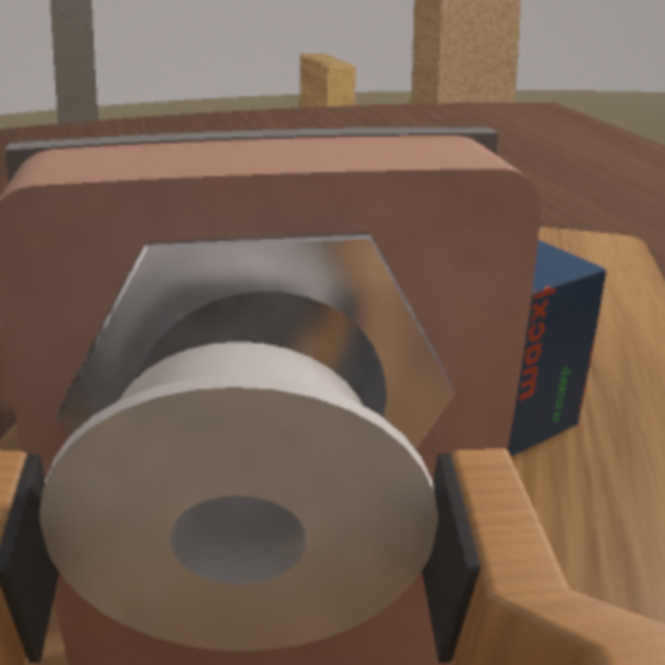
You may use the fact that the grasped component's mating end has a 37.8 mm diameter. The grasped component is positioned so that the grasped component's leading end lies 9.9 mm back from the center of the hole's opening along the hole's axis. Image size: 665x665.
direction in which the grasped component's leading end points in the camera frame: [-0.01, -0.52, 0.85]
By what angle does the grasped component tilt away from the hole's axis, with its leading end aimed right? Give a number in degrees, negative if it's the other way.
7
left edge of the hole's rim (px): [134, 431]
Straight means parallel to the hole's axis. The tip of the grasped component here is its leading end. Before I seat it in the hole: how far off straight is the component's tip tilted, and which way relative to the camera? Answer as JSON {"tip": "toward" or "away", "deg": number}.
{"tip": "toward", "deg": 7}
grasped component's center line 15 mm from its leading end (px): [238, 527]
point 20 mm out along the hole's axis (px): [277, 487]
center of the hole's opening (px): [261, 409]
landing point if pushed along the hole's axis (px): [234, 413]
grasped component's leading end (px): [239, 449]
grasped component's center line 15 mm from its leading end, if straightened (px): [250, 515]
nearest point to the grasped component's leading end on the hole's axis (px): [268, 445]
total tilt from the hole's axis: 10°
